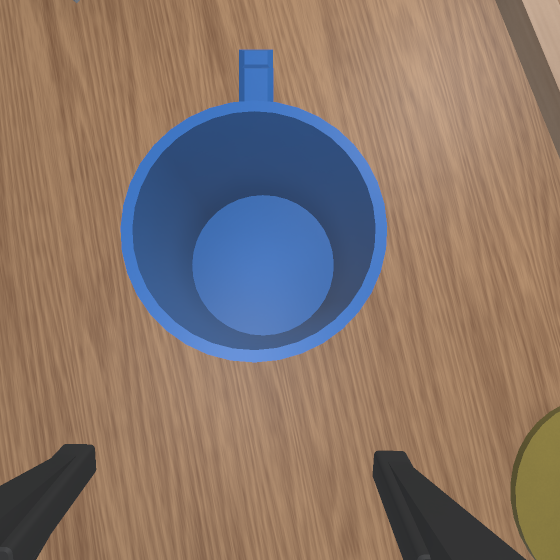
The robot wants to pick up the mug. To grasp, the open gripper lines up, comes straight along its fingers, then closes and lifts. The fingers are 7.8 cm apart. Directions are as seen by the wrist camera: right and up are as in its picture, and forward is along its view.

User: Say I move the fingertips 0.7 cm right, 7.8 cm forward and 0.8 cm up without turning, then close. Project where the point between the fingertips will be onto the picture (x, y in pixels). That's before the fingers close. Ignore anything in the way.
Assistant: (268, 366)

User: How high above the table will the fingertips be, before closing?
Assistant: 0.7 cm

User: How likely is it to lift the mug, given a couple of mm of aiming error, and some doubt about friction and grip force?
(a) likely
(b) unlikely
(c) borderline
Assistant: b

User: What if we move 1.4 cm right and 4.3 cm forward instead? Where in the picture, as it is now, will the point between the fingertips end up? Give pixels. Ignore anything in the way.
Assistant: (283, 407)

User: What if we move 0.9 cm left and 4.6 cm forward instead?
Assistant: (226, 405)
